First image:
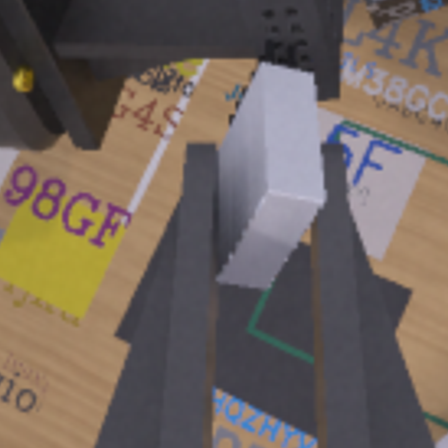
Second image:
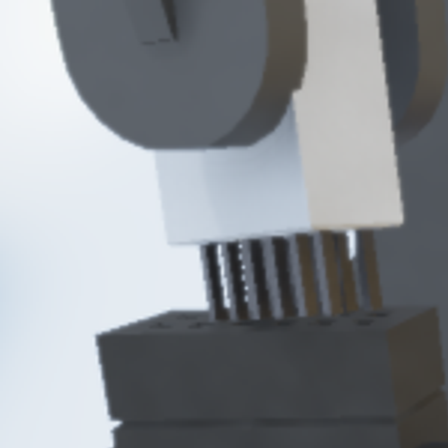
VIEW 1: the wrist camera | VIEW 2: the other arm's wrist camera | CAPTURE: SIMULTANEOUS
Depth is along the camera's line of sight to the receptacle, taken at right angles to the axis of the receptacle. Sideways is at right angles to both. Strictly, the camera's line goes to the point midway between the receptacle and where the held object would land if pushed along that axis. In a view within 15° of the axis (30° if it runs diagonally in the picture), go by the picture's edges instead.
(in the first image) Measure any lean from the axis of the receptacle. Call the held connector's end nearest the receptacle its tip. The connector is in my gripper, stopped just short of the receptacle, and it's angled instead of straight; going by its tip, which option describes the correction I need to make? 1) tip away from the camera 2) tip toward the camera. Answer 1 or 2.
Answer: 2

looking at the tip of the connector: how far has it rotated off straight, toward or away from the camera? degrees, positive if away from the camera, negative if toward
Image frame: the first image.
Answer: +6°

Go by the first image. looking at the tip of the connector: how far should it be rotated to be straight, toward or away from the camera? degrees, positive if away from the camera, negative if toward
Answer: -6°

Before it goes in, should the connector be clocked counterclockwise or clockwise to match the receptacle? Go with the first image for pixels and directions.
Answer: counterclockwise

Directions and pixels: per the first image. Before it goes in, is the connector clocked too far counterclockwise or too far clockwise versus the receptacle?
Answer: clockwise

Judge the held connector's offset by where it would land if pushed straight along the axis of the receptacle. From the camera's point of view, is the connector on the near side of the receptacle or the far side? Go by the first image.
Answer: The far side.

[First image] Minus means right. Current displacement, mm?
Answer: 4.3 mm

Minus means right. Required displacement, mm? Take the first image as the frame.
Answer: -4.3 mm

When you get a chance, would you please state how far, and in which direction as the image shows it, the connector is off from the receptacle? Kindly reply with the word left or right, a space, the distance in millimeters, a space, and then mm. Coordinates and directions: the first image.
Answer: left 4.3 mm

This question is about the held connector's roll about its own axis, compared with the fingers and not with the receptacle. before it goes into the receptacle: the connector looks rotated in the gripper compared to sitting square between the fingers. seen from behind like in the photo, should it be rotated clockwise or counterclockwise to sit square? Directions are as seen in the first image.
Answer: counterclockwise

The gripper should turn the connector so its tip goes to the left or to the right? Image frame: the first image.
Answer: So the tip goes to the right.

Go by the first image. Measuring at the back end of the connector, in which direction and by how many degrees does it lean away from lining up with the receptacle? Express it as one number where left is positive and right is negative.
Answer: -6°
